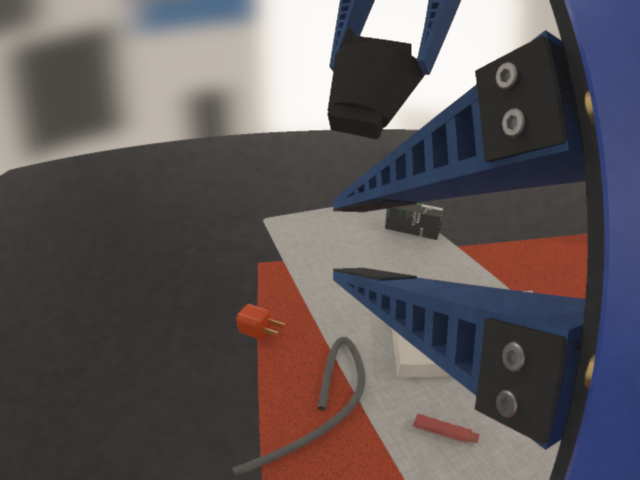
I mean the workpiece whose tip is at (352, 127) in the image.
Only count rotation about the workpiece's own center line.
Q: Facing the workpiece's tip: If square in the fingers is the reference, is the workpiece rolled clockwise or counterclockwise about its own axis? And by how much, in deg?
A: clockwise, 17°
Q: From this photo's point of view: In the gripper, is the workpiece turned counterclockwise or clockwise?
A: clockwise
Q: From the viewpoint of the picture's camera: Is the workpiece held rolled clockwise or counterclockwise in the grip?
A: clockwise
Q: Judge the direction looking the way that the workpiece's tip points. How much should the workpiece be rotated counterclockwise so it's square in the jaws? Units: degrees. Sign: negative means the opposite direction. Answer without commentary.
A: -17
